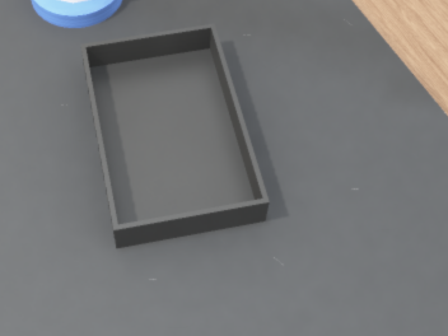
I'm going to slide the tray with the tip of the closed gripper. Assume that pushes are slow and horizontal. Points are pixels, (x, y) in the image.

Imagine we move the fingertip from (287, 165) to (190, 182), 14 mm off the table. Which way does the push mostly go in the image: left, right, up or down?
left

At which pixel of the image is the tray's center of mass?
(168, 132)

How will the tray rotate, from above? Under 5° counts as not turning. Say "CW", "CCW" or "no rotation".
CW
